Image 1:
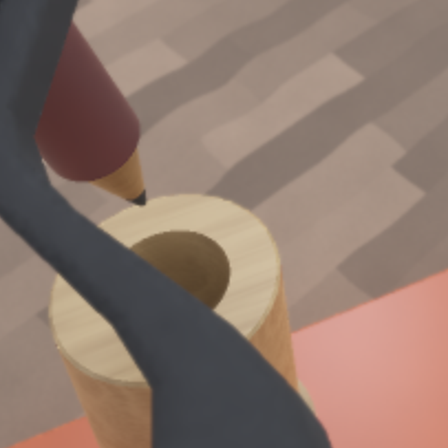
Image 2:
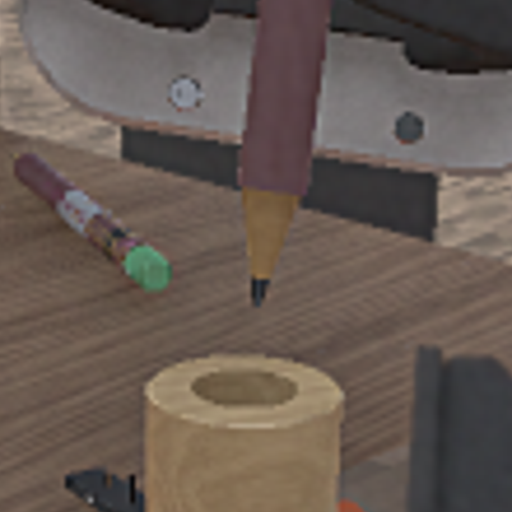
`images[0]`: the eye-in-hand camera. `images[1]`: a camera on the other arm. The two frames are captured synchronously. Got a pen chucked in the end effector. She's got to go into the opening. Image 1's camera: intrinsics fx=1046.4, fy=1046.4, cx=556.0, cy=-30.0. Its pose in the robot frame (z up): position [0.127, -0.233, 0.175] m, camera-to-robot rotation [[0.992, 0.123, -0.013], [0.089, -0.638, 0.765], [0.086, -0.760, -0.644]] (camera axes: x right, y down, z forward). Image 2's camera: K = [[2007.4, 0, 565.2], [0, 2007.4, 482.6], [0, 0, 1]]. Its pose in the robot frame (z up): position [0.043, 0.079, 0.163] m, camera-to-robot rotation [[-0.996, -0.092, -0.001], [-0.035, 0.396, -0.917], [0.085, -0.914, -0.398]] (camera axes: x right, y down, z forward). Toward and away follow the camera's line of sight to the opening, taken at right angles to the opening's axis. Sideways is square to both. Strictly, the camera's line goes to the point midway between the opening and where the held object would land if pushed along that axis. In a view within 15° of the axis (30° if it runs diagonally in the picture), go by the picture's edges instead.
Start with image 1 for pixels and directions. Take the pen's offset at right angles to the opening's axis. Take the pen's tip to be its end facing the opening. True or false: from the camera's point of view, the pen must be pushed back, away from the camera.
False
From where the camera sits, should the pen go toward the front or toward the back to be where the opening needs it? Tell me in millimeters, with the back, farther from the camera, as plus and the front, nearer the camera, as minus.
-2 mm
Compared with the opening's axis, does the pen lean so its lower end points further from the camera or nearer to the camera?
Further
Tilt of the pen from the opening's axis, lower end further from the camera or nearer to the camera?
Further
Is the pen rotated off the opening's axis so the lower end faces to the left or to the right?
Right
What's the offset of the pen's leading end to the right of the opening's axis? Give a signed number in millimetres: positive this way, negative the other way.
0
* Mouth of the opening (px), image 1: (167, 281)
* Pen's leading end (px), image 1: (142, 202)
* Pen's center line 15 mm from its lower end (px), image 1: (93, 139)
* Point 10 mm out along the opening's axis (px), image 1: (153, 229)
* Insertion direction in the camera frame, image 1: [-0.09, 0.76, 0.64]
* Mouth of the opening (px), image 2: (245, 388)
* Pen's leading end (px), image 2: (256, 307)
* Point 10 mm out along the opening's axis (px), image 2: (246, 316)
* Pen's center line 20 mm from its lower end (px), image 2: (276, 151)
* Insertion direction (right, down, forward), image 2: [-0.08, 0.91, 0.40]
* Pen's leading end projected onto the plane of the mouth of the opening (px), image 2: (254, 394)
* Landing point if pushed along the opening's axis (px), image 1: (159, 266)
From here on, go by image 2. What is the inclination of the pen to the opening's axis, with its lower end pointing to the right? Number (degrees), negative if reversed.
-5.8
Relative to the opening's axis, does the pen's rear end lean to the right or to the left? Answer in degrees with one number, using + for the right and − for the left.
5.8
